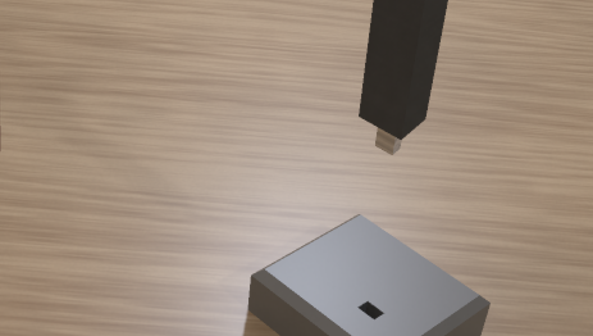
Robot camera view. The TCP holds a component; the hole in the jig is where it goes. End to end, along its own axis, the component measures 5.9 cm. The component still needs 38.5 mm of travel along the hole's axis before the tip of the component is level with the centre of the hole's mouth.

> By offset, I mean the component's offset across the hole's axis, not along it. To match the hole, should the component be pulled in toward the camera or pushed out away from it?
Pulled in

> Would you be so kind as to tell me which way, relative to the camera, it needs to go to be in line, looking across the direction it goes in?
Toward the camera

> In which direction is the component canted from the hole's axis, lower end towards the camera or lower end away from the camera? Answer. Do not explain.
away

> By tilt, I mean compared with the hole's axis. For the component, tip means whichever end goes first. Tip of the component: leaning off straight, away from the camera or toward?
Away

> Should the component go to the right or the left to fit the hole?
It should go to the right.

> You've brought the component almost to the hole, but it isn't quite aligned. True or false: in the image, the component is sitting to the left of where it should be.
True
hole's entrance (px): [370, 310]
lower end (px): [387, 147]
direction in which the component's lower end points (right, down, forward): [-0.02, 0.66, 0.75]
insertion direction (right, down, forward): [-0.07, 0.74, 0.66]
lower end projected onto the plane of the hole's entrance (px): [357, 304]
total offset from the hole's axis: 3.0 mm
